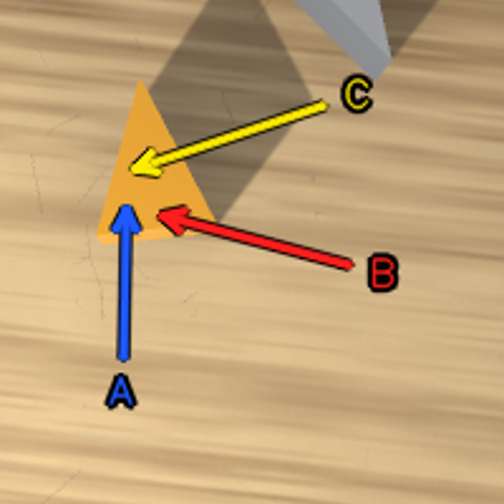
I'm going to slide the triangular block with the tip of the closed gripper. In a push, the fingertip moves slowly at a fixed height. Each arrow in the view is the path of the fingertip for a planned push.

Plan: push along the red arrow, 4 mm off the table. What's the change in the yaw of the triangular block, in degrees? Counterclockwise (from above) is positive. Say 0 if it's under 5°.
-30
